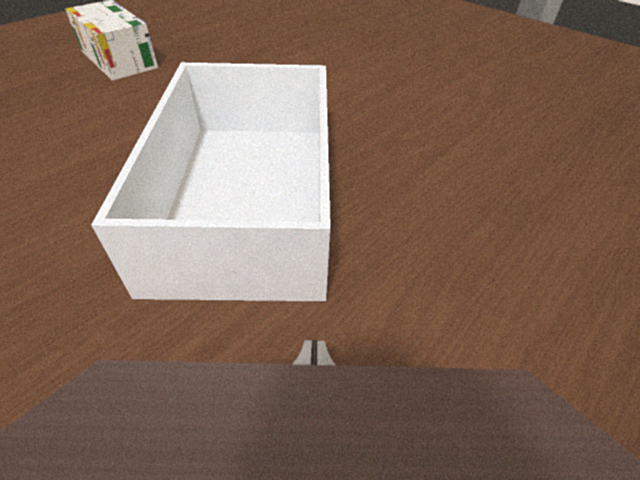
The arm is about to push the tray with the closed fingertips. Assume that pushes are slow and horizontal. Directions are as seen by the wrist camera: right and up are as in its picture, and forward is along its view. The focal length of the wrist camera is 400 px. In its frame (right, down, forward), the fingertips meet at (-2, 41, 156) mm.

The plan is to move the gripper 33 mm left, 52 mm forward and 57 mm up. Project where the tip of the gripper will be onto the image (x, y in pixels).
(251, 210)

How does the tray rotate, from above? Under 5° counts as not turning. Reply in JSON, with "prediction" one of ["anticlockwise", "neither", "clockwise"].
{"prediction": "neither"}

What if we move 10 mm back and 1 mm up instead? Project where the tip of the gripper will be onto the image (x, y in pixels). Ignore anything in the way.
(314, 349)

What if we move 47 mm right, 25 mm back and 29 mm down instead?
(456, 452)

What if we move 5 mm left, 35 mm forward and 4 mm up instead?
(304, 317)

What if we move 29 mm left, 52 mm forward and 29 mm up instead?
(259, 262)

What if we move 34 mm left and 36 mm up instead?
(227, 254)

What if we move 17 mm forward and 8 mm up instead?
(314, 317)
